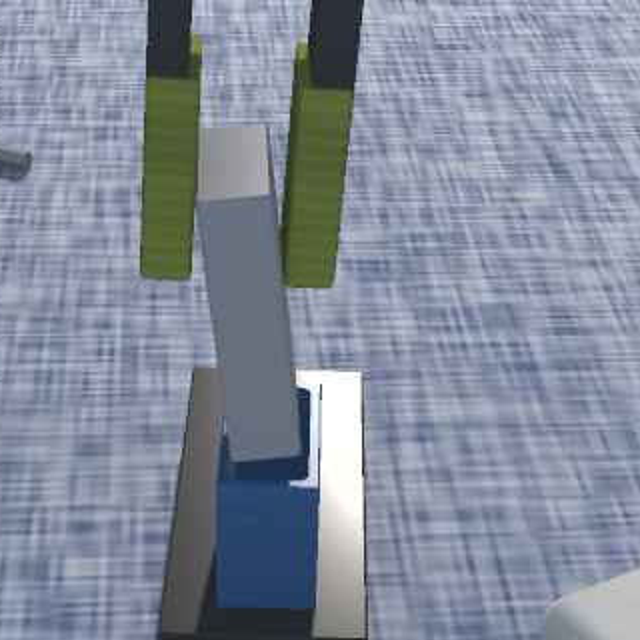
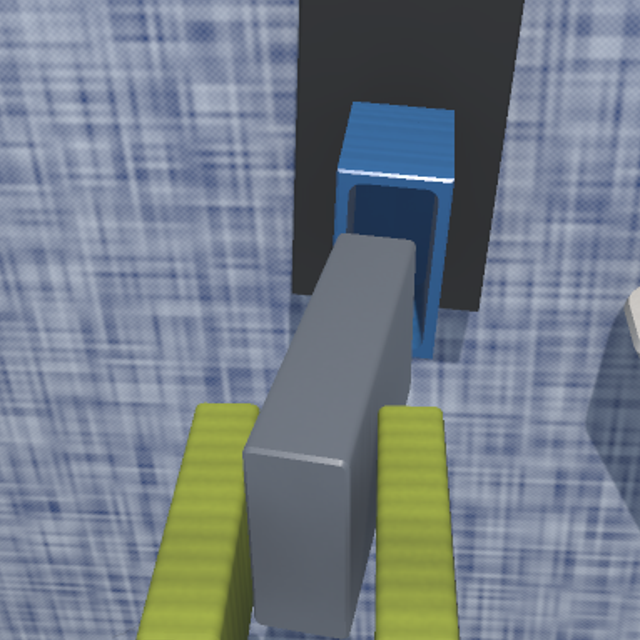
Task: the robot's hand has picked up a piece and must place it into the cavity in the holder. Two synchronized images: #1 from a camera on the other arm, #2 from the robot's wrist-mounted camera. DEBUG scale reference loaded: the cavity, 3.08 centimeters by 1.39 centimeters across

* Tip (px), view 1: (264, 415)
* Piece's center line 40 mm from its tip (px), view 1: (238, 205)
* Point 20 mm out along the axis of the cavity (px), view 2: (378, 347)
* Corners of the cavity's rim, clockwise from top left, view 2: (349, 182), (440, 190), (421, 350), (339, 342)
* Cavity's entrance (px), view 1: (271, 431)
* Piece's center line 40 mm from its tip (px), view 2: (314, 501)
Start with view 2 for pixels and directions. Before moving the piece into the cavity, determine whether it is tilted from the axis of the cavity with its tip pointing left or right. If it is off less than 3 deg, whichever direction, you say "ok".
Right
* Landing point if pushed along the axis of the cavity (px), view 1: (264, 444)
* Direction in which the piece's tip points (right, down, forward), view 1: [0.09, 0.80, 0.59]
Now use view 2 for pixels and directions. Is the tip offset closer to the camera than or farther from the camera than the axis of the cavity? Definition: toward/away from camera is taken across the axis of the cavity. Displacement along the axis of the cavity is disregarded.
Farther
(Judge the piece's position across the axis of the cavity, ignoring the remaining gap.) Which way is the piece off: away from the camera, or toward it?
away
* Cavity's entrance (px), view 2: (387, 270)
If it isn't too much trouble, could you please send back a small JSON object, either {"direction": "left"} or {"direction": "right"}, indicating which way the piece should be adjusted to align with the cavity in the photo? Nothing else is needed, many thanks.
{"direction": "right"}
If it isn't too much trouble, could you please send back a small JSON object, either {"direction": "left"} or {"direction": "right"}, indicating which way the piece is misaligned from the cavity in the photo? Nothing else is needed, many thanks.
{"direction": "left"}
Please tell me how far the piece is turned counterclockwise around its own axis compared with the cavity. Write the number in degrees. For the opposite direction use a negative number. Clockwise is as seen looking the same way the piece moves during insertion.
3.2
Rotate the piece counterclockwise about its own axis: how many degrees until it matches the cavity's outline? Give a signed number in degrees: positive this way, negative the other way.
-3.2
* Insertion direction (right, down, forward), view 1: [-0.03, 0.80, 0.60]
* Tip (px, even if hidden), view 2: (375, 313)
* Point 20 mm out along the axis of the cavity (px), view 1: (272, 333)
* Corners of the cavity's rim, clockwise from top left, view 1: (236, 385), (311, 387), (308, 481), (227, 479)
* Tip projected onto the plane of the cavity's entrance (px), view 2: (378, 291)
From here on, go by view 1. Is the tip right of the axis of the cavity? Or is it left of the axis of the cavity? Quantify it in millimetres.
Left, 1.2 mm
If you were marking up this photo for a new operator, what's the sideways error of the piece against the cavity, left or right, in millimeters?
Left, 1.2 mm
